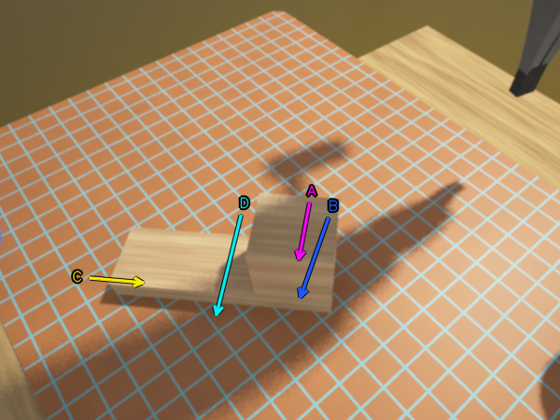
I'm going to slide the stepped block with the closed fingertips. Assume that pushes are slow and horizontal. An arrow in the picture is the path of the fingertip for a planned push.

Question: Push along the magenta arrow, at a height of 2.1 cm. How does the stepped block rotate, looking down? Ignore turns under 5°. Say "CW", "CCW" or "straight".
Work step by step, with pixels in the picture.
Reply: The push goes from [309, 203] to [298, 258].
In the picture, it goes mostly down.
The center of mass is at [261, 258]. Projected to the push's height, it's at [262, 263].
The push's line passes right of the center of mass.
Pushing down, right of the center of mass, turns it clockwise.
Answer: CW
